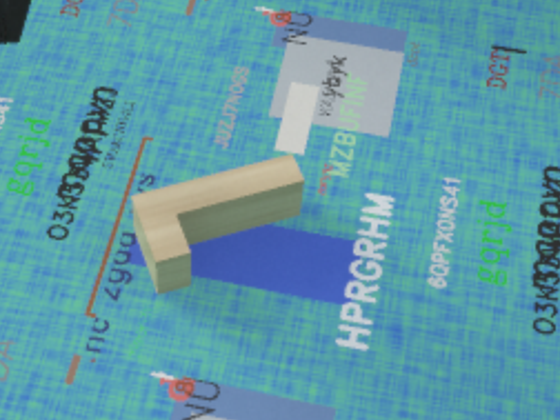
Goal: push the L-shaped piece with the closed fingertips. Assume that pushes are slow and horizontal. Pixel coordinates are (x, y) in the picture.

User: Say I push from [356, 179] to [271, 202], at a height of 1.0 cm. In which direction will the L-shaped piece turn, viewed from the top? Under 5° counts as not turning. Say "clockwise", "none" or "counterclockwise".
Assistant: none

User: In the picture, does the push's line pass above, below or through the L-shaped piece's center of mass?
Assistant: Through it

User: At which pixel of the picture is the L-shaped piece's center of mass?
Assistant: [206, 216]

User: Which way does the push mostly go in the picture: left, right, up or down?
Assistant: left
